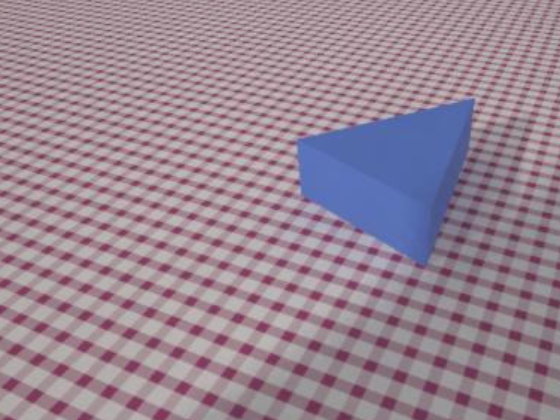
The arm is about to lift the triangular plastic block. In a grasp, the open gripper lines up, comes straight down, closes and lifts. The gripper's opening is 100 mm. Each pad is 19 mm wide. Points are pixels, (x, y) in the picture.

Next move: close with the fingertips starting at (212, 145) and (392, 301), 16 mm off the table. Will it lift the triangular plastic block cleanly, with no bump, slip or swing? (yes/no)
no
